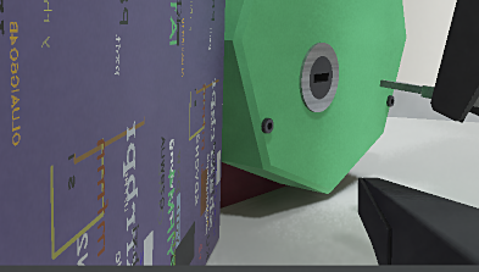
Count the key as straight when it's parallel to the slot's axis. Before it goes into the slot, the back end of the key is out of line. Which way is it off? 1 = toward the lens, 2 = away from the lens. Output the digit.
1
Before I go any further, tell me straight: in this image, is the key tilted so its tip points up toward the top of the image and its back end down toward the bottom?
Yes
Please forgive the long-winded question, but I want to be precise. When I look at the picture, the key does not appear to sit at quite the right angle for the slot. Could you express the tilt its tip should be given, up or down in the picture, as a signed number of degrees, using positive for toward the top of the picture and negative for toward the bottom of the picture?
-3°
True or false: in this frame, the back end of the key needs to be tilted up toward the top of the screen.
True
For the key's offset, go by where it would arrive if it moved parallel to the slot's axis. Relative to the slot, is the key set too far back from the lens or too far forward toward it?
Too far forward toward the lens, 1.4 mm.
